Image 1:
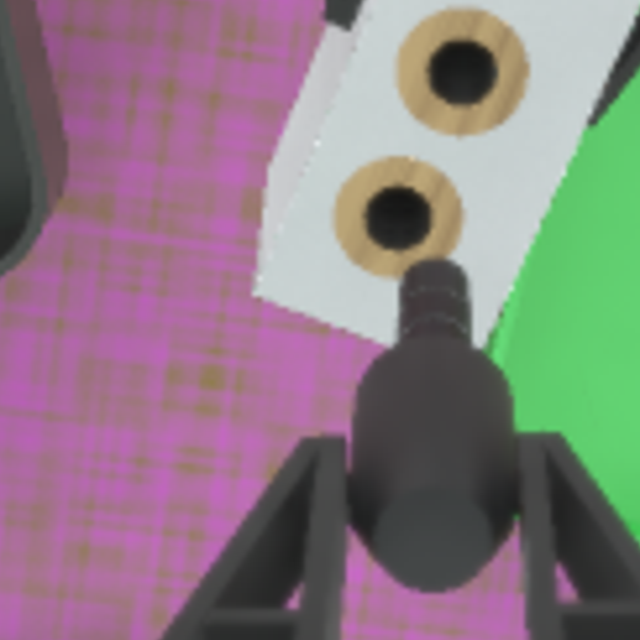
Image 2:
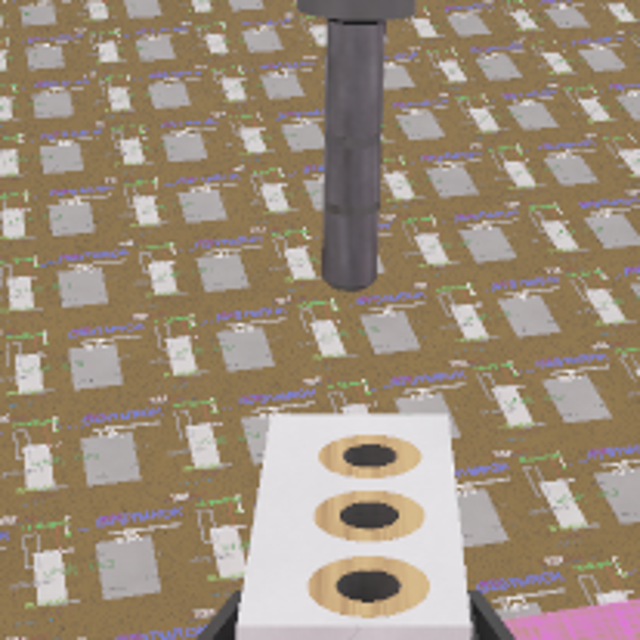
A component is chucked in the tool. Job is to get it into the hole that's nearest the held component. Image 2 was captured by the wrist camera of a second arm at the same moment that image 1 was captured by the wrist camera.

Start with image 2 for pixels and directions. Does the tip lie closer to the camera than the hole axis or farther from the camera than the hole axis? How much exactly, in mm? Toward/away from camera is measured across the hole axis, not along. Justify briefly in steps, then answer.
Image 2: tip at [349, 285], hole at [370, 456]
Image 1: tip at [434, 286], hole at [398, 218]
Let g be the gap along the axis, d the offset away from image 2's camera, and s the offset to the right in image 2
s ≈ -2.4 mm
In image 2 it looks 19.6 mm out along the axis: 0.91 g + 0.42 d = 19.6
In image 1 it looks 6.2 mm out along the axis: 0.32 g + 0.87 d - 0.37 s = 6.2
Solving: g = 22.5 mm, d = -2.2 mm
Final answer: 2.2 mm closer
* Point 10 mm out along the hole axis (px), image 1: [399, 252]
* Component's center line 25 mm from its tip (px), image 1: [434, 386]
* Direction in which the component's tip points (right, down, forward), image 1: [-0.02, -0.37, 0.93]
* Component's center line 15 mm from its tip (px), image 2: [352, 153]
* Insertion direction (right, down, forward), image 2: [0.00, 0.88, 0.48]
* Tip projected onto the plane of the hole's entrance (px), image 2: [350, 464]
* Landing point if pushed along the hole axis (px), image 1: [429, 206]
